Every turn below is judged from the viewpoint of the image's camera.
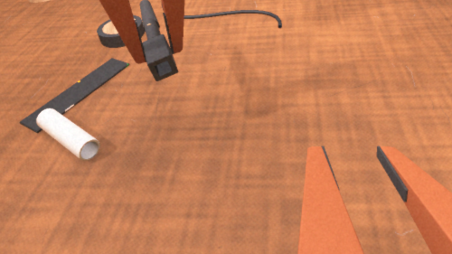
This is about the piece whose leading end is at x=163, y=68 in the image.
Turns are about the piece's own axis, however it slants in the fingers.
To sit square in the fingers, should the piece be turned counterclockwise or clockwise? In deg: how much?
10.2° clockwise

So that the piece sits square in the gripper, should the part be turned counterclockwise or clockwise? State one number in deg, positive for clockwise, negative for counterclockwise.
10.2
